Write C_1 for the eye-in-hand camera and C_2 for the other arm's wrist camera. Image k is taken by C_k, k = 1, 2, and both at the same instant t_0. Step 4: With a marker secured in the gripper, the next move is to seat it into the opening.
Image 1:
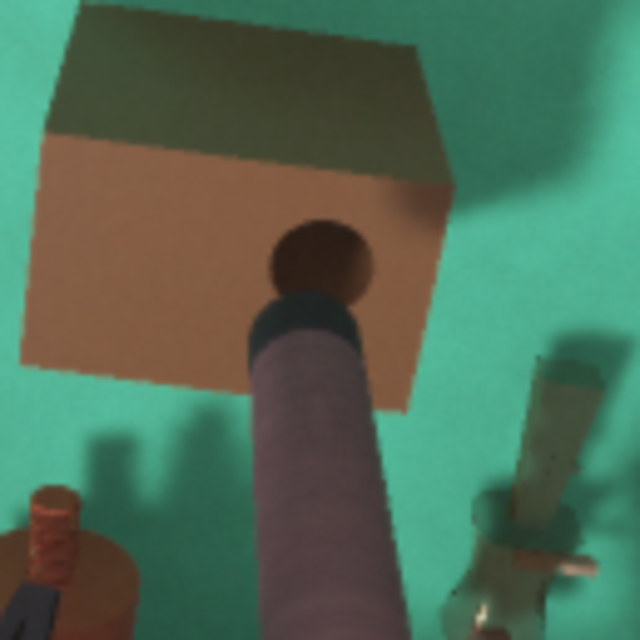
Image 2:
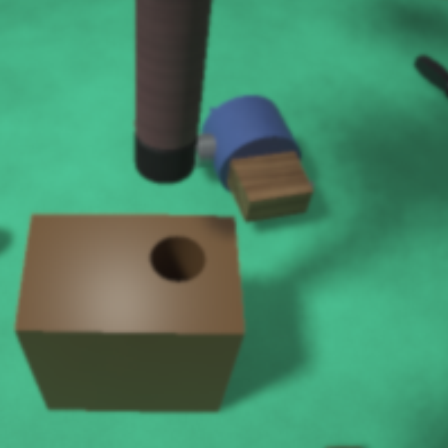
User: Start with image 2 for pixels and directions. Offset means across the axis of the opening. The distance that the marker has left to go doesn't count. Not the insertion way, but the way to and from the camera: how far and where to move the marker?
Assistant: 3.9 mm closer to the camera
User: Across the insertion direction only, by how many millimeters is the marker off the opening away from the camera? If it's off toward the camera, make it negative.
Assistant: +3.9 mm
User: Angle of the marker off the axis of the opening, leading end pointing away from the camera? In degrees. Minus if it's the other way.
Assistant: -3
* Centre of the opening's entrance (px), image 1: (321, 268)
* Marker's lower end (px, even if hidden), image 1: (303, 337)
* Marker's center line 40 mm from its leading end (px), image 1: (327, 559)
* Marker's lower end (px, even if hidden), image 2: (164, 166)
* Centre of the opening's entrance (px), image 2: (177, 258)
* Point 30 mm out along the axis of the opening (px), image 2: (185, 163)
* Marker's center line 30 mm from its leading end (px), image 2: (172, 30)
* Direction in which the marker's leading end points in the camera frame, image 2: [-0.03, 0.54, 0.84]
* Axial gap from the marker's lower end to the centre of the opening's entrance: 24.7 mm
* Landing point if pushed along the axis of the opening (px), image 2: (161, 242)
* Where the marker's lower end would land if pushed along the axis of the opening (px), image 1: (296, 232)
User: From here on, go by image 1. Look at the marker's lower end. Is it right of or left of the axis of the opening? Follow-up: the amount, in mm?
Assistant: Left, 2.6 mm
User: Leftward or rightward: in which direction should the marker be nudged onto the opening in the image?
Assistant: Rightward
